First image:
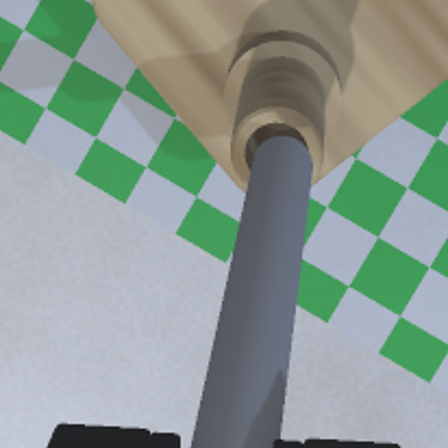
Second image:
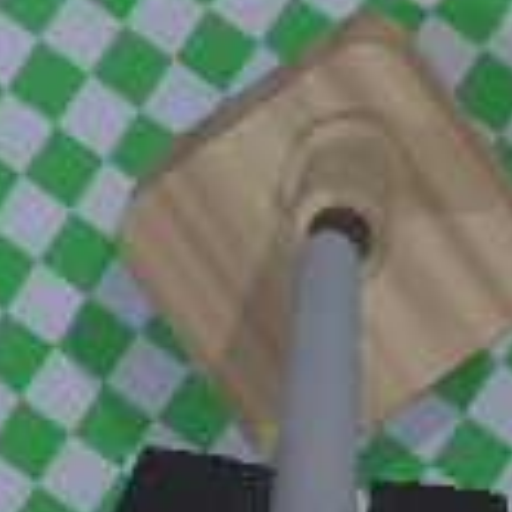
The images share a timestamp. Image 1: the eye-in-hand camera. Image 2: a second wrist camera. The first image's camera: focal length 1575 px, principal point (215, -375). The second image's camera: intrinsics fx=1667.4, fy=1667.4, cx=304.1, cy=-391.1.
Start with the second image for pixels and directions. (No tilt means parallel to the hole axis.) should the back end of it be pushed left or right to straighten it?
left
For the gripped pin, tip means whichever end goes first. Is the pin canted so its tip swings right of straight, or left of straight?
Left
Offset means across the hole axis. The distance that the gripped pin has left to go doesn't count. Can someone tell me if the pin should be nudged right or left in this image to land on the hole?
It should be nudged right.
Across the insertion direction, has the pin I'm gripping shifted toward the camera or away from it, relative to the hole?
It has shifted away from the camera.
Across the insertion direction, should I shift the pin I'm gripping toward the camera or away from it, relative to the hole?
I should shift it toward the camera.
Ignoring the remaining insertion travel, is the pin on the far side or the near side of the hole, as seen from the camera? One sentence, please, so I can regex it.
It is on the far side.
